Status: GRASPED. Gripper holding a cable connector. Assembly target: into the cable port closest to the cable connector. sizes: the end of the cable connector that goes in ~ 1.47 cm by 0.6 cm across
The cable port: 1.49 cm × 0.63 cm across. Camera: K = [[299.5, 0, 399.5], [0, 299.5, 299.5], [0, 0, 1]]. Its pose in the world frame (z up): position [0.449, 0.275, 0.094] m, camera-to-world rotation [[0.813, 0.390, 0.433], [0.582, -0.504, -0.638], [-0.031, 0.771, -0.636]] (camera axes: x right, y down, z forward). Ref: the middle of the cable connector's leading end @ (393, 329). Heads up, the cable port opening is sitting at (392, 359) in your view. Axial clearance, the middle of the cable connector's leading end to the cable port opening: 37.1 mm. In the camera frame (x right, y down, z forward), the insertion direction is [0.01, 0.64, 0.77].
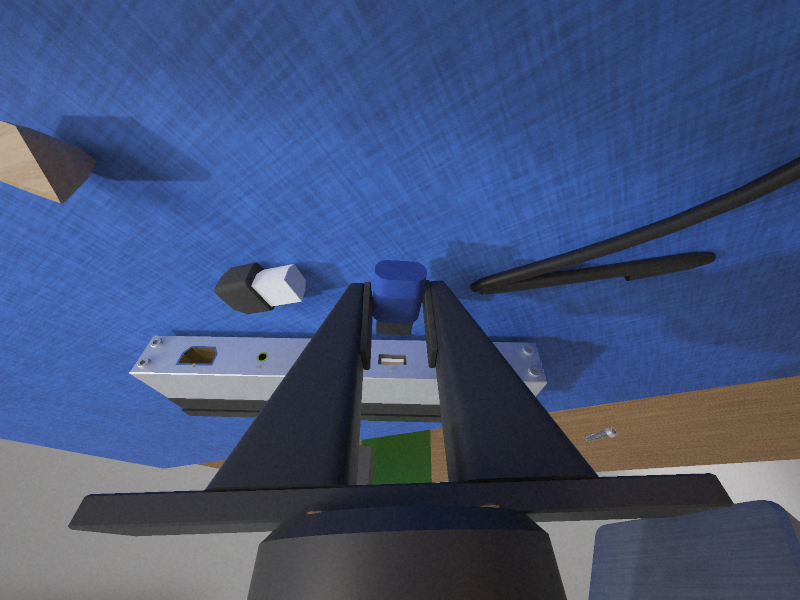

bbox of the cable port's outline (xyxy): [377, 354, 406, 365]
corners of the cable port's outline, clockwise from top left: (378, 354), (406, 354), (406, 365), (377, 364)
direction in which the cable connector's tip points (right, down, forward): [-0.10, 0.68, 0.73]
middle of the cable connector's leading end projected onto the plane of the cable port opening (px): (395, 369)
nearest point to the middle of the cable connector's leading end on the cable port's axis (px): (389, 318)
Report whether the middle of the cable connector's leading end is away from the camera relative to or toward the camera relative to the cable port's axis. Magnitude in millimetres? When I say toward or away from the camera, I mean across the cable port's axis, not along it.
toward, 6 mm
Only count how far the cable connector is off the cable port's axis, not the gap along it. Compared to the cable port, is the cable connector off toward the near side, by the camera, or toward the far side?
Toward the near side, 6 mm.
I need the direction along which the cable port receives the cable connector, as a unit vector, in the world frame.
[0.59, -0.80, 0.00]
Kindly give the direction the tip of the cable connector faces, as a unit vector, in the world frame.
[0.50, -0.86, 0.06]
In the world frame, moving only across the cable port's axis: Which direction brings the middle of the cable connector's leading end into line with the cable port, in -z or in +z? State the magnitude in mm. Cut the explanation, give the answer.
-z, 6 mm
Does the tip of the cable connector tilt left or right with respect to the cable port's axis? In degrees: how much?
left, 7 deg
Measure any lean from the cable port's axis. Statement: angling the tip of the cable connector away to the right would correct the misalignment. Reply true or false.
true
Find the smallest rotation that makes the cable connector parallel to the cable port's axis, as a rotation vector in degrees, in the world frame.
[3, 2, 6]
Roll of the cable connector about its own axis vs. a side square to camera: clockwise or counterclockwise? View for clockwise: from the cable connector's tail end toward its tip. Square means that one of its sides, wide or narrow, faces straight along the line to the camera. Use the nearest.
counterclockwise
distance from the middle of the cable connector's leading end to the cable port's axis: 6 mm
